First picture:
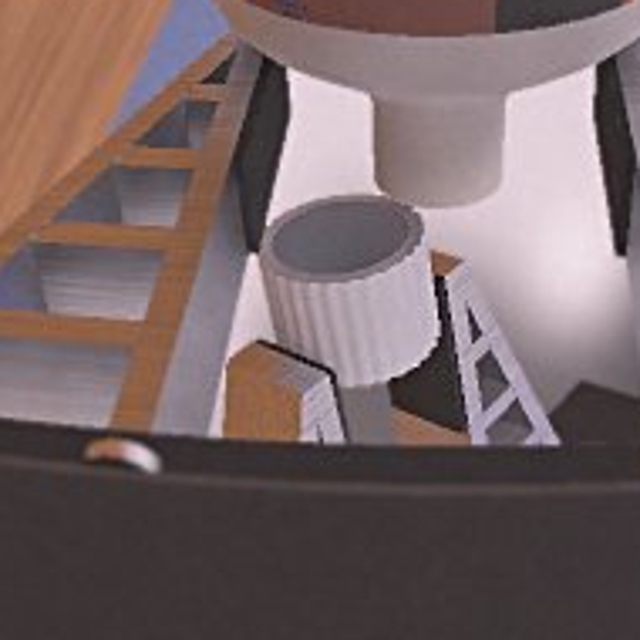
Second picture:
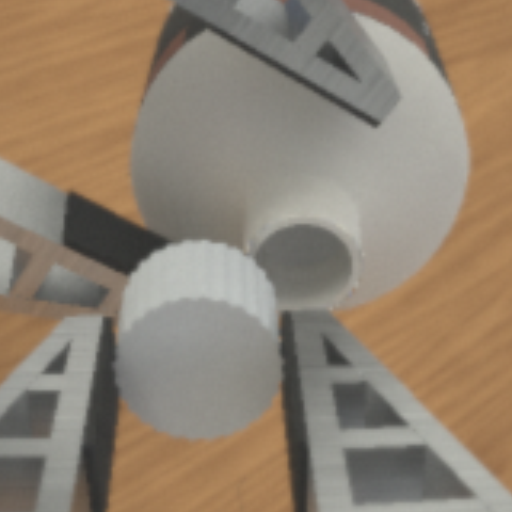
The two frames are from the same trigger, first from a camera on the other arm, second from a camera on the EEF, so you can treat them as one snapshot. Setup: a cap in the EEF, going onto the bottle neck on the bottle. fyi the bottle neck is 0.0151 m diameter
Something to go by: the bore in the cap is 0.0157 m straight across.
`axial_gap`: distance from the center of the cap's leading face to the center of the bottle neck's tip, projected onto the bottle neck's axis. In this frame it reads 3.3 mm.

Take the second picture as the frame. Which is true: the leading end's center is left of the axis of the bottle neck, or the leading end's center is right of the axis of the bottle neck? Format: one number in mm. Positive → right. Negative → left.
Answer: -12.7
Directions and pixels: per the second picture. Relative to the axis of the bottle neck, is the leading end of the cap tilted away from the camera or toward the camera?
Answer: Away
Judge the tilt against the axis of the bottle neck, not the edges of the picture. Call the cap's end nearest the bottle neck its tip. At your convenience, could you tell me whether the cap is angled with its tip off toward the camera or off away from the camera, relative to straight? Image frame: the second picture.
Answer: Away
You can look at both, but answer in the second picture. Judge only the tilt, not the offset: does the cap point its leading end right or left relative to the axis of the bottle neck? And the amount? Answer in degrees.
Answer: Left, 3°
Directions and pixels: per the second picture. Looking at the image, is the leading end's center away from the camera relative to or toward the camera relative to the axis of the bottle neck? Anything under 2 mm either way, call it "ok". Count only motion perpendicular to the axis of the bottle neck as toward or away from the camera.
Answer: Away
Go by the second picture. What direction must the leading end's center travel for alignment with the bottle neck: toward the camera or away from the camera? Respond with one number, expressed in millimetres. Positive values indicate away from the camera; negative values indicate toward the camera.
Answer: -4.8
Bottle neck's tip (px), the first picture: [438, 177]
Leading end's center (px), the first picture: [339, 236]
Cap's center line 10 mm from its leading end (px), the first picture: [353, 307]
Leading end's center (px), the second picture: [199, 309]
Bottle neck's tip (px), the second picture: [302, 267]
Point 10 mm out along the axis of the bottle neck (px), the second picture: [304, 312]
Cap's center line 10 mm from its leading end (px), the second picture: [198, 351]
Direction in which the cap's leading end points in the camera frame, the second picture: [-0.04, -0.42, 0.91]
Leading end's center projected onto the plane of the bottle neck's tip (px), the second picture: [200, 295]
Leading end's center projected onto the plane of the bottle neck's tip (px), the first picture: [338, 211]
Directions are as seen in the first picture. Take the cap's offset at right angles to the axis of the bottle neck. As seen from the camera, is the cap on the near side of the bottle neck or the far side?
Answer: near
